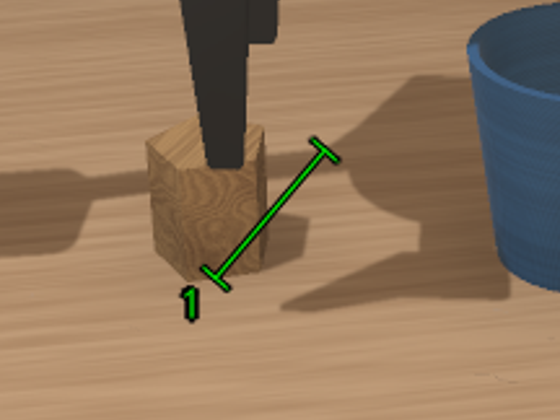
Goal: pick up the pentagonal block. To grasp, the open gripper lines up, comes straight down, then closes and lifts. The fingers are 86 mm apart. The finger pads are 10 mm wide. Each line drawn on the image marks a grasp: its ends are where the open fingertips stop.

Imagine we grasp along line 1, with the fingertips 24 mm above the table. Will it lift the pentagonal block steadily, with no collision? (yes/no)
no
